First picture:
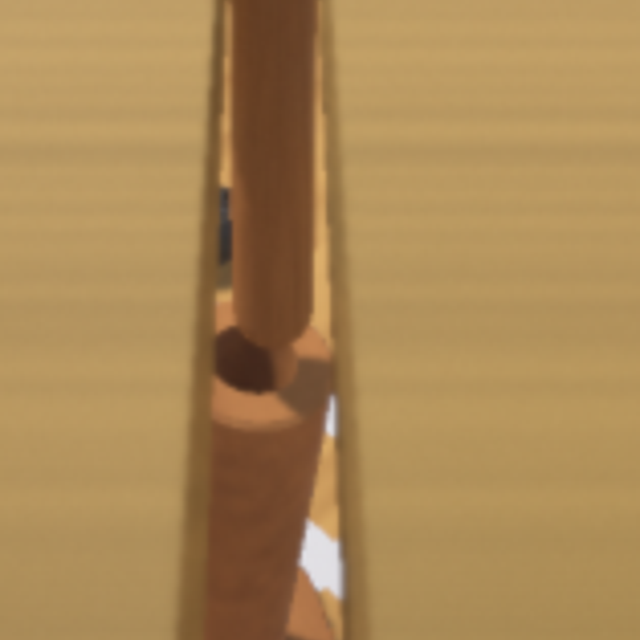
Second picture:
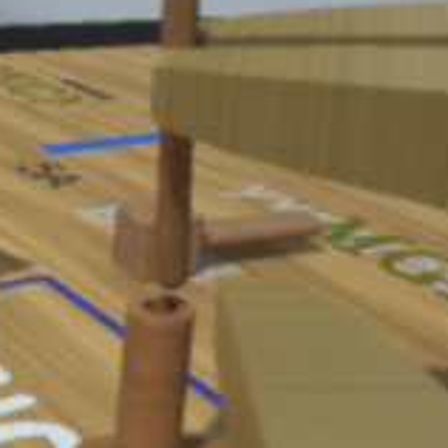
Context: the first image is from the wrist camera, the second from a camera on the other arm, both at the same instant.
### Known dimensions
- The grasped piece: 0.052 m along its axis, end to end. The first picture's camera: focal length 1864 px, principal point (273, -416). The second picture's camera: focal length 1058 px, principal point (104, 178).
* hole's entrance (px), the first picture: (252, 358)
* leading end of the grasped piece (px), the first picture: (273, 336)
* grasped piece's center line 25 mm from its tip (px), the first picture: (273, 13)
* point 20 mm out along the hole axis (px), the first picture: (292, 120)
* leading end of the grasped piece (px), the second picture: (170, 287)
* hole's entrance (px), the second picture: (161, 306)
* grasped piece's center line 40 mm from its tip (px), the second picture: (179, 54)
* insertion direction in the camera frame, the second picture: [-0.08, 0.95, 0.31]
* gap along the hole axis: 3.2 mm
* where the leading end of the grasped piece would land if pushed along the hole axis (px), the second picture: (169, 305)
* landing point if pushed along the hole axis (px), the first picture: (266, 373)
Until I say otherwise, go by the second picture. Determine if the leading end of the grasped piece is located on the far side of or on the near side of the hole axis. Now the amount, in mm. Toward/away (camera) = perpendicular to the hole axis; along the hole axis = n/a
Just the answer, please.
far side, 0.8 mm
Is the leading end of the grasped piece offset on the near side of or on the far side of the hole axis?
far side
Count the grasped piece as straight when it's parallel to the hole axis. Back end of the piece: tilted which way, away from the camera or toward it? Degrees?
Toward the camera, 7°
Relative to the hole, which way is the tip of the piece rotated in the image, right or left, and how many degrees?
Right, 3 degrees
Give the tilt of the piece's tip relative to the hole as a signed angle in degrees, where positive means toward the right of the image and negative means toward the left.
+3°
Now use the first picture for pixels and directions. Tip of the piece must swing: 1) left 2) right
1
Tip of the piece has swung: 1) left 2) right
2
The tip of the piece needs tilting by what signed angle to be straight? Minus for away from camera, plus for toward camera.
-2°
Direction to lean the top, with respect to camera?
Toward the camera.
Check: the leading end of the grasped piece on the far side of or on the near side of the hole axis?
near side
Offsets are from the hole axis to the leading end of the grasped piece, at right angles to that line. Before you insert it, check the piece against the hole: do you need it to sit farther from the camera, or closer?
Farther
